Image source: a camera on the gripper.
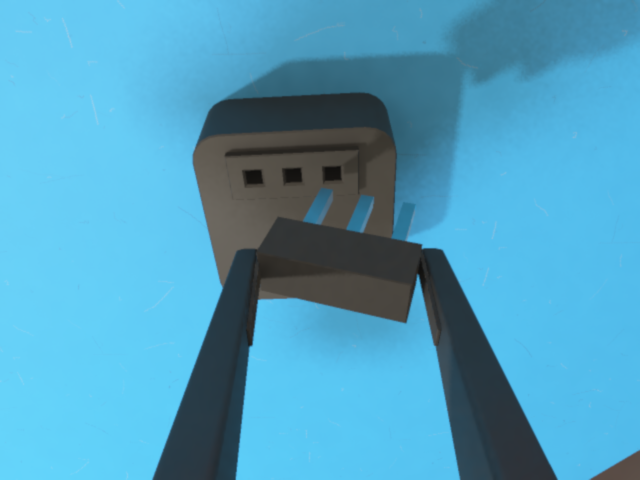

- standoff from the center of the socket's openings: 11.4 mm

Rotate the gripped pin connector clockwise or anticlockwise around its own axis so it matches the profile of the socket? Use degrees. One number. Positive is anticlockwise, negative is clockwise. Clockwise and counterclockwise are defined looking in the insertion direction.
+3
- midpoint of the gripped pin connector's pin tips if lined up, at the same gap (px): (292,198)

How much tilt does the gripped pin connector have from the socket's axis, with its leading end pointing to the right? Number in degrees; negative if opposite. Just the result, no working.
+18

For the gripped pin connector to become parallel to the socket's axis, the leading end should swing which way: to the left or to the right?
left
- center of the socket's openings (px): (293,176)

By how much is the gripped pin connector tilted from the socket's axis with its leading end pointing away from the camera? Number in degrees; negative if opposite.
-1
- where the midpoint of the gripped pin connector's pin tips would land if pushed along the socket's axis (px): (364,179)
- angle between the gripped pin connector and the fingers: 18°

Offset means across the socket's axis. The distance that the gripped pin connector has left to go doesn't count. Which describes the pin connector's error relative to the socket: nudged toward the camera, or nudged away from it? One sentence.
It's nudged away from the camera.

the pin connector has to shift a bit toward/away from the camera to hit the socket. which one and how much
toward, 1.9 mm
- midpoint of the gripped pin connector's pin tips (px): (367,200)

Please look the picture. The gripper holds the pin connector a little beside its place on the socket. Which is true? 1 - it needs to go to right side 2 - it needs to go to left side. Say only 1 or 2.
2

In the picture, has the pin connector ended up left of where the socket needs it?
No
